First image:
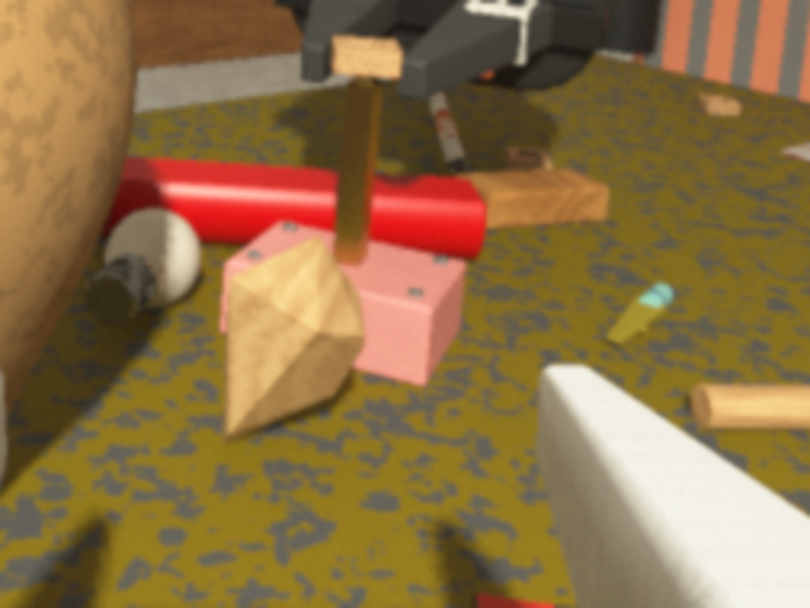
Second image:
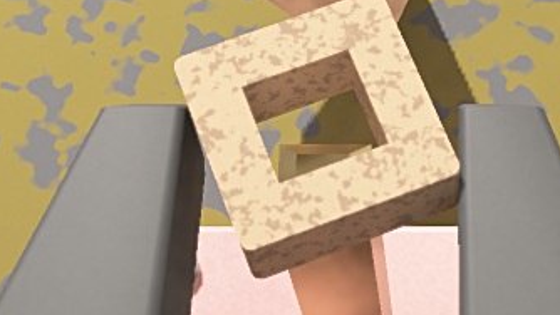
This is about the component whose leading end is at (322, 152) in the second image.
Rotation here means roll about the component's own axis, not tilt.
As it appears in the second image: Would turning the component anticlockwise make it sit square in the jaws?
no

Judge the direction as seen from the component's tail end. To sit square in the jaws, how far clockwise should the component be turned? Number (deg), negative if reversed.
22

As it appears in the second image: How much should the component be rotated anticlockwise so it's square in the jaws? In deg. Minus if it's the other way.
-22

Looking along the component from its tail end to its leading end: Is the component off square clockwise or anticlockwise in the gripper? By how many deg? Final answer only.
anticlockwise, 22°
